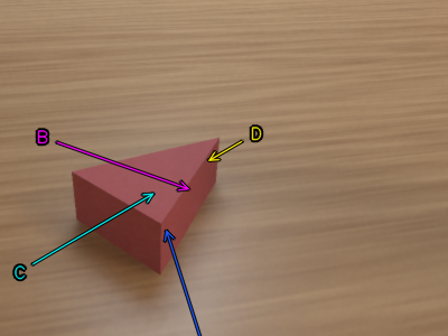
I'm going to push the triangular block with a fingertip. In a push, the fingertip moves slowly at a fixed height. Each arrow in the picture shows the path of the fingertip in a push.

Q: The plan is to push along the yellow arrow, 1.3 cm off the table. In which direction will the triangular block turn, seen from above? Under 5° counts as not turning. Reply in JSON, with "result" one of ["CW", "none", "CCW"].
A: {"result": "none"}
